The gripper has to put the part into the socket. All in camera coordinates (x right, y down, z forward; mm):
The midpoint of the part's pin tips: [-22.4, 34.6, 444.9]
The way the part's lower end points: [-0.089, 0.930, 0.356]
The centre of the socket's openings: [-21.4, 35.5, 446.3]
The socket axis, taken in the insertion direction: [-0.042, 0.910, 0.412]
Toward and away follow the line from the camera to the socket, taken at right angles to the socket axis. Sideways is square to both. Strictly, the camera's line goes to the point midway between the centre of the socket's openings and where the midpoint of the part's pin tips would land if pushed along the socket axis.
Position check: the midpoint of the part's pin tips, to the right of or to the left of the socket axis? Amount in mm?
Left, 1.1 mm

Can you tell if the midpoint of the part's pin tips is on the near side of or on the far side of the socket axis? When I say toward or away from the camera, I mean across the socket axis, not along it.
Near side

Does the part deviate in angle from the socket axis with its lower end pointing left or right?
Left

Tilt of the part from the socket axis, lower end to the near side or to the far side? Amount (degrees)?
Near side, 3°
